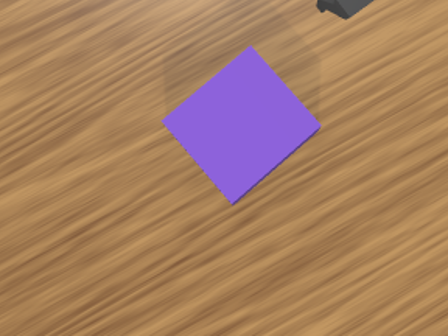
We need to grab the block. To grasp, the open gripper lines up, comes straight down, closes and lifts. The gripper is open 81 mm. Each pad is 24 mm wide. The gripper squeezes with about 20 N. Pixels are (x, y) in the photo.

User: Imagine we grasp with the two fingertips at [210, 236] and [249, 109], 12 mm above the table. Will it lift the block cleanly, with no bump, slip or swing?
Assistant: No.
